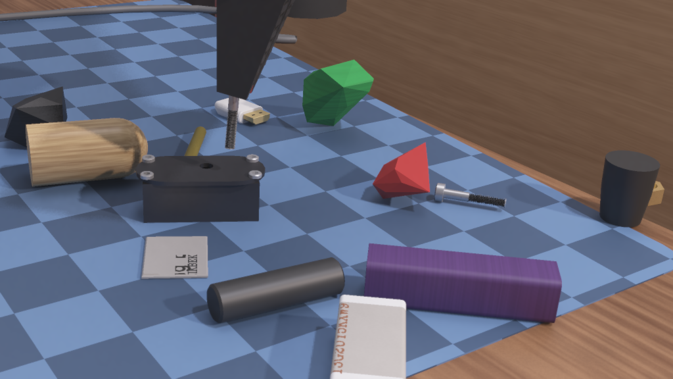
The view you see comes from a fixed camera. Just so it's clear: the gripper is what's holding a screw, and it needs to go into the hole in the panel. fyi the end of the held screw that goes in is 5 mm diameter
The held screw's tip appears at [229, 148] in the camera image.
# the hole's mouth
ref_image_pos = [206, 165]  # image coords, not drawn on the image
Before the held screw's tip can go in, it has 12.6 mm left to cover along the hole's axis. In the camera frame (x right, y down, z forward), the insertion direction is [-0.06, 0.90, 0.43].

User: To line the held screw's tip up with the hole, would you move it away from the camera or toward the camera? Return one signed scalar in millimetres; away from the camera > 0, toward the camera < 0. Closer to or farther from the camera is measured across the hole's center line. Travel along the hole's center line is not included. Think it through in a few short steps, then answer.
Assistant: Leading end at [229, 148], hole at [206, 165]
Gap along the axis ≈ 12.6 mm
Pushed straight in, it lands at [229, 172]
Its miss has a component of 6.5 px toward the camera
Scale that way ≈ 0.86 px/mm
Offset = 6.5 / 0.86 = 7.6 mm
Final answer: +7.6

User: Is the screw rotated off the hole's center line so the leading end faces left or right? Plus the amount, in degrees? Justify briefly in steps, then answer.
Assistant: Leading end at [229, 148]
20 mm back along its center line: [233, 106]
If it were straight, that would be at [230, 107]
The difference has a component of 3.1 px right
At about 2.19 px/mm, that's 3.1 / 2.19 = 1.4 mm
Its top leans asin(1.4 / 20) = 4° that way, so its leading end points left
Final answer: Left, 4°

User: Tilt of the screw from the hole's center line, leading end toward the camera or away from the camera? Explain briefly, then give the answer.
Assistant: If it were straight, the screw would be seen about 67° from end-on
It's seen about 74° from end-on
Its top leans 74 - 67 = 7° away from the camera, so its leading end points toward the camera
Final answer: Toward

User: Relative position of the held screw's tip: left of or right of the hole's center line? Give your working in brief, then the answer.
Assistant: Leading end at [229, 148], hole at [206, 165]
Gap along the axis ≈ 12.6 mm
Pushed straight in, it lands at [229, 172]
Its miss has a component of 23.1 px right
Scale that way ≈ 2.11 px/mm
Offset = 23.1 / 2.11 = 10.9 mm
Final answer: Right

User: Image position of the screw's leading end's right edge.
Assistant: [234, 148]

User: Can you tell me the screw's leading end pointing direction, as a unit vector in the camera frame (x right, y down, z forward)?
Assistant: [-0.12, 0.94, 0.31]
